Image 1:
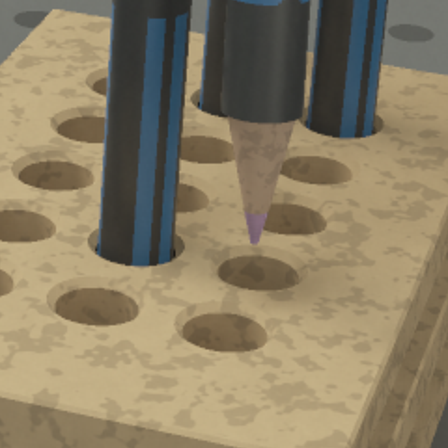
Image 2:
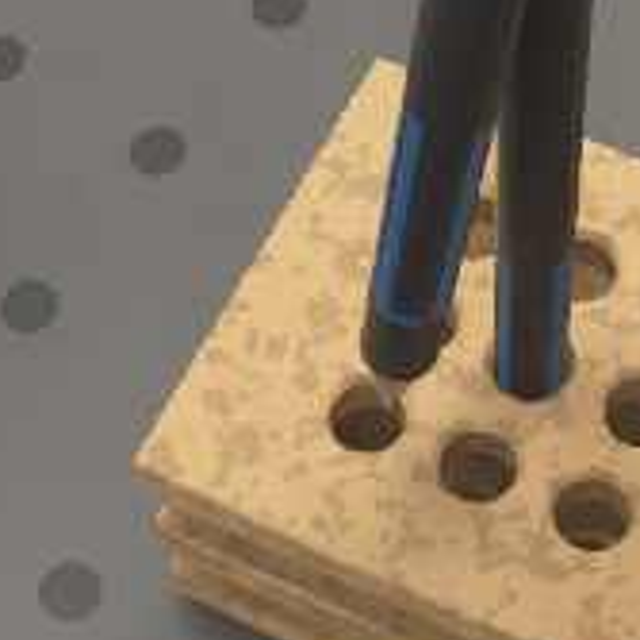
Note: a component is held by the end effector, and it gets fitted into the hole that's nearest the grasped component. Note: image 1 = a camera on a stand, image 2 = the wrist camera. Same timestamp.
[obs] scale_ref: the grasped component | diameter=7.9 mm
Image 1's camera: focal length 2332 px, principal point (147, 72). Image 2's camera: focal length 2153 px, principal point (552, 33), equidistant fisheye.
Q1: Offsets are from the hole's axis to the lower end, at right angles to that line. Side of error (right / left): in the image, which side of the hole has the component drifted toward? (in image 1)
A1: Right

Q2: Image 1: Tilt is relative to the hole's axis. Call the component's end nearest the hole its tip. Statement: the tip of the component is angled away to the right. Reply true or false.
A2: true

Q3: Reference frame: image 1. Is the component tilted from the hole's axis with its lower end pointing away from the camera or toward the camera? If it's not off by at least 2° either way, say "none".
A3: Toward

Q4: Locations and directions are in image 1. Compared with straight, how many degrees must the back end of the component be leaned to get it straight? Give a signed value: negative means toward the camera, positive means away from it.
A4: -7°

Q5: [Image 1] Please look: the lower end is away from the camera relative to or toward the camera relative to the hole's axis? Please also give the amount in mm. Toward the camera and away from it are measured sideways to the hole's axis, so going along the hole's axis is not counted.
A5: Away, 3.0 mm

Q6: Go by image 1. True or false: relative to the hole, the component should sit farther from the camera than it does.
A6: False
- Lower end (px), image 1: (254, 242)
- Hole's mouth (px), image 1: (225, 326)
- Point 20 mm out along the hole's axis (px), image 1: (241, 142)
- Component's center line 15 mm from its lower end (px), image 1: (262, 96)
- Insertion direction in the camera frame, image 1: [-0.06, 0.92, 0.40]
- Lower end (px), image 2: (386, 405)
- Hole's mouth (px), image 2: (366, 414)
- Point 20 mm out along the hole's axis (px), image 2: (357, 326)
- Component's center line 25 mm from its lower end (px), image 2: (411, 288)
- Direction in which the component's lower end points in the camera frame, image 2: [-0.16, 0.58, 0.80]
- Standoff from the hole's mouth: 7.9 mm
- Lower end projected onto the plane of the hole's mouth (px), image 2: (389, 438)
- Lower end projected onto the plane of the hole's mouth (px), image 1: (248, 313)
